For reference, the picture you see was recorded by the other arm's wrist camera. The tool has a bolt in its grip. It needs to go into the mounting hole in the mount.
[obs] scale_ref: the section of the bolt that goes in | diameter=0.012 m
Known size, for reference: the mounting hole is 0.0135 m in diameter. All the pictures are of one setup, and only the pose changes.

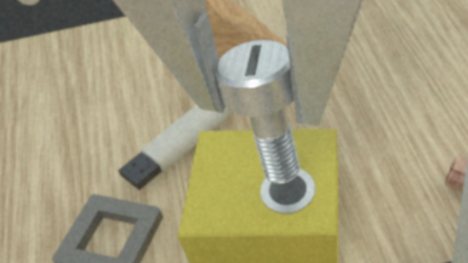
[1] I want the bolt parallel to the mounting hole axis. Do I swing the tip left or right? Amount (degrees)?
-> left, 4°

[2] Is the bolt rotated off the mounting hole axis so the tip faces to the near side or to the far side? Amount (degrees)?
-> near side, 10°

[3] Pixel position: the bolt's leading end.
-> (282, 171)

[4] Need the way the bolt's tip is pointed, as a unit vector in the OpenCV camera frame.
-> [0.12, 0.77, 0.62]

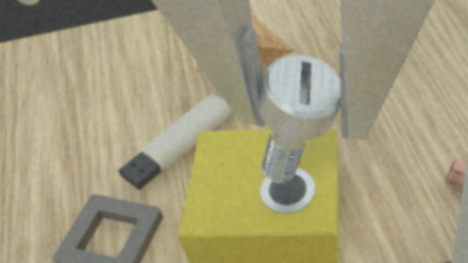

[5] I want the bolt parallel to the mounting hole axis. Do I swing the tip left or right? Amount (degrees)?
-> right, 14°

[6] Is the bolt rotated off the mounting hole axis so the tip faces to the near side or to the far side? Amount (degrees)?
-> far side, 6°

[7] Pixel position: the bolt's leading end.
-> (278, 168)

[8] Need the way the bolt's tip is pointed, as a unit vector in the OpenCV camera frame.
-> [-0.25, 0.61, 0.76]

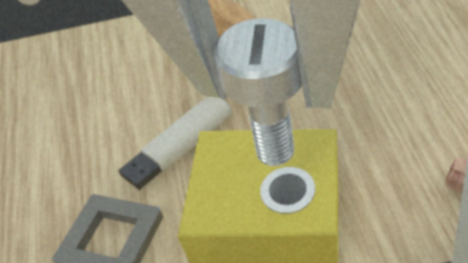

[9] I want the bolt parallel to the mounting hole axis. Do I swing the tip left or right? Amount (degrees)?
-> 0°

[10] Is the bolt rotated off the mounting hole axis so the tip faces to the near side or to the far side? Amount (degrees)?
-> 0°

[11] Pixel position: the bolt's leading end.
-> (275, 151)

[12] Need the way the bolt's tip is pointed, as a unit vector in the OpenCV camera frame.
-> [0.02, 0.67, 0.74]

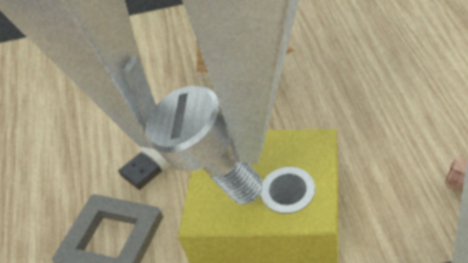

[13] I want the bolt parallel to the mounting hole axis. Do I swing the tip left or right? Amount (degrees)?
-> left, 17°

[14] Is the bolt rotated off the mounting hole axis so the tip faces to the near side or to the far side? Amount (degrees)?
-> far side, 1°

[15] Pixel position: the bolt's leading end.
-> (247, 189)

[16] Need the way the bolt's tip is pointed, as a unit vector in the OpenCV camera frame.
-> [0.30, 0.57, 0.77]
